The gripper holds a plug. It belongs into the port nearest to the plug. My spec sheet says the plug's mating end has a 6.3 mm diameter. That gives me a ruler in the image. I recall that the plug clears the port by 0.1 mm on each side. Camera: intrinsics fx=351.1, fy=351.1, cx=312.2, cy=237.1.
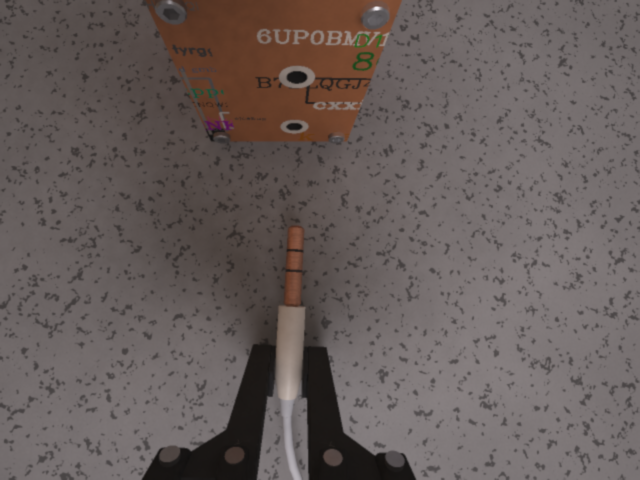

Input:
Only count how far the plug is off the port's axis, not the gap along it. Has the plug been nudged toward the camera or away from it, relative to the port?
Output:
Away from it
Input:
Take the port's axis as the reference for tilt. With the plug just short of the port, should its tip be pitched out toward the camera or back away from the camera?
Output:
Back away from the camera
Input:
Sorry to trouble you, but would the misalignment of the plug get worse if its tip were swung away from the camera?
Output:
No
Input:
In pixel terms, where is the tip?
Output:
(296, 226)
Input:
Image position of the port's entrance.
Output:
(294, 126)
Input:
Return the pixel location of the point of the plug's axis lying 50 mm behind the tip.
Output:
(289, 362)
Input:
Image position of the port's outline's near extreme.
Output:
(294, 122)
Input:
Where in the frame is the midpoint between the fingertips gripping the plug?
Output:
(289, 357)
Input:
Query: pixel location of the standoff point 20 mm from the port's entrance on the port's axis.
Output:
(295, 174)
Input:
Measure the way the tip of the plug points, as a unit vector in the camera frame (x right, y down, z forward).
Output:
[0.05, -0.99, 0.14]
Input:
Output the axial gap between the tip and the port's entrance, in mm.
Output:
40 mm
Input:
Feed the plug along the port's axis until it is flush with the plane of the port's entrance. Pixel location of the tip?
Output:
(293, 129)
